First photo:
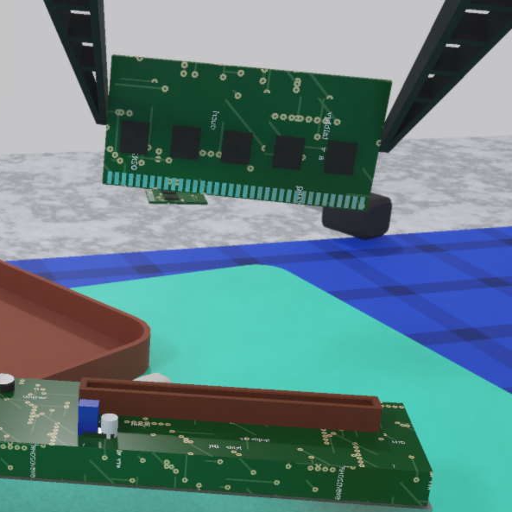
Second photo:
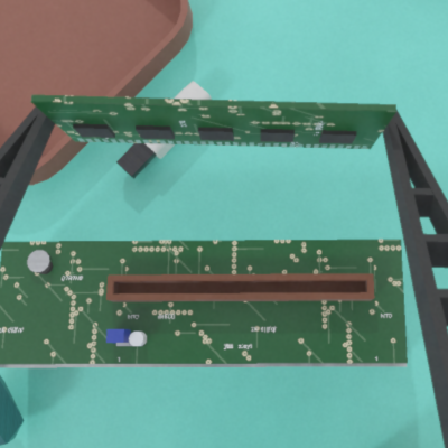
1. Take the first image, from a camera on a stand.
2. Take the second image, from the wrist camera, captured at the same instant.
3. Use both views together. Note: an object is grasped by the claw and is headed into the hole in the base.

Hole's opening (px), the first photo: [228, 392]
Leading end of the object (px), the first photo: [233, 196]
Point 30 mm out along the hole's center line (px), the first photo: [237, 287]
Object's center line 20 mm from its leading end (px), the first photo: [242, 126]
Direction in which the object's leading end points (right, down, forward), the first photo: [-0.07, 0.90, 0.43]
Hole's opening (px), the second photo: [240, 286]
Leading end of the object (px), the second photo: [223, 142]
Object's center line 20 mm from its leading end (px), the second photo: [219, 122]
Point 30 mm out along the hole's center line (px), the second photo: [231, 277]
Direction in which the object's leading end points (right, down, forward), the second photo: [-0.03, 0.24, 0.97]
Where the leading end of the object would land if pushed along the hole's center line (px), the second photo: [237, 182]
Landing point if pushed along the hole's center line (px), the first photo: [220, 344]
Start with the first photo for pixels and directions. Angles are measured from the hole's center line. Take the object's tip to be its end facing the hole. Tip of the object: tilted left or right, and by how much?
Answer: Left by 3°
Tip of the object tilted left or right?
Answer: Left
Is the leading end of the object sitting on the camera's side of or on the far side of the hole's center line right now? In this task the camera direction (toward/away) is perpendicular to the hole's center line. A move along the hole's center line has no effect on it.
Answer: Far side
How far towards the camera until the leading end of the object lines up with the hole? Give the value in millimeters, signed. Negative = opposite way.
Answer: 31.6
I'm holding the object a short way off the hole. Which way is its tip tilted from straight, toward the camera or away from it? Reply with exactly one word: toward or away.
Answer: away
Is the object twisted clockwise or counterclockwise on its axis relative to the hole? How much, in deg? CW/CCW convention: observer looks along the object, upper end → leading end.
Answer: 1° clockwise
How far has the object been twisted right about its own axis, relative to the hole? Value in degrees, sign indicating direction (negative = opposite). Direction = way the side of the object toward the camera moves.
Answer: -1
